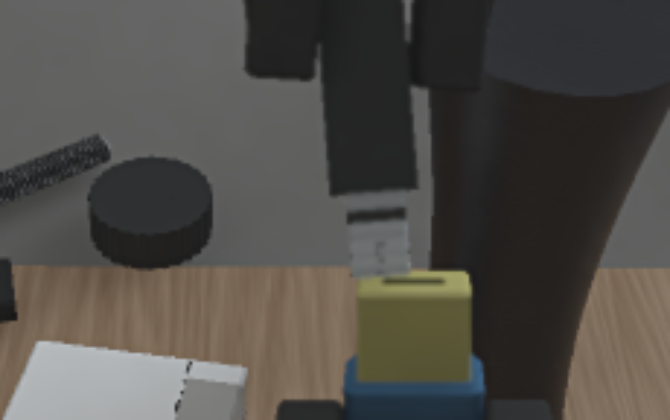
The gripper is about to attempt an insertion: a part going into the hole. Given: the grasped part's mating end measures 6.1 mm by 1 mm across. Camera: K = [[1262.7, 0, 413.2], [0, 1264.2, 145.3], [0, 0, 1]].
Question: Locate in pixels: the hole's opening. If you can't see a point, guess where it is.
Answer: [413, 281]
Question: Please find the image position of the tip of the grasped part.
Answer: [381, 276]
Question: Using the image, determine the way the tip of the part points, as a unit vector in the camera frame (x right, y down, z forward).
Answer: [0.08, 0.99, -0.07]
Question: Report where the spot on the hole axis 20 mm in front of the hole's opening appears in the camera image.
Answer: [413, 91]
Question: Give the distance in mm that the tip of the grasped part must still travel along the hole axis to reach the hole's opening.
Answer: 0.4 mm
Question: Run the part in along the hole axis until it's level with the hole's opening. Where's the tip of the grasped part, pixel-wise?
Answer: [381, 280]
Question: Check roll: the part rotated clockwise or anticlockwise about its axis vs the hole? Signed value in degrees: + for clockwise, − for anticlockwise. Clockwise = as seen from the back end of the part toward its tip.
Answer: -1
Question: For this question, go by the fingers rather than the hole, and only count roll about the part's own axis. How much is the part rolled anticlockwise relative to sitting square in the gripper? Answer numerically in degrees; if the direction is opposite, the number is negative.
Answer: -11
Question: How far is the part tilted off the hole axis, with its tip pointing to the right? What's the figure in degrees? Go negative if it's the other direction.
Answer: 4
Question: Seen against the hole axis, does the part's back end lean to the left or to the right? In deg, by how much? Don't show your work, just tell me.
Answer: left, 4°
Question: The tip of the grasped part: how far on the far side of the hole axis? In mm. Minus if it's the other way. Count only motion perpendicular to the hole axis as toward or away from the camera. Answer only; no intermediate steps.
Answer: 0.2
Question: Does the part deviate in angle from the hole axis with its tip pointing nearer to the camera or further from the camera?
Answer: nearer
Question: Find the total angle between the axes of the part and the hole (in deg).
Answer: 20°
